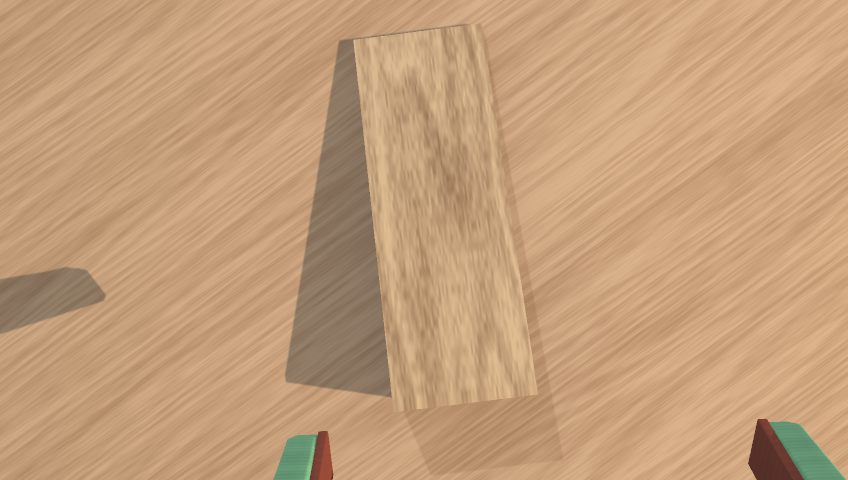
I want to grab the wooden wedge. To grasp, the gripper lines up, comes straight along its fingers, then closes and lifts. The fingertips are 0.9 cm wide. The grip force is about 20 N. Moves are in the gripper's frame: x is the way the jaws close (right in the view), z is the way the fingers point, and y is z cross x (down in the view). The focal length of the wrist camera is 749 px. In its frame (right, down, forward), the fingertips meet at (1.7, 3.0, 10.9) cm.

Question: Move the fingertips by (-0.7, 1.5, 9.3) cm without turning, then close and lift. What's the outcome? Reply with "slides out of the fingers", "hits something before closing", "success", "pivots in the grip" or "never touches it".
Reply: success

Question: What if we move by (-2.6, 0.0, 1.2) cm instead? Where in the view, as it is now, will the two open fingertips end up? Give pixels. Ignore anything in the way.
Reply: (181, 402) and (560, 391)

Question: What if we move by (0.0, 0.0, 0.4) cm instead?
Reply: (333, 431) and (742, 420)

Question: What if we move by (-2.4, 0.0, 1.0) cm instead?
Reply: (185, 413) and (573, 402)
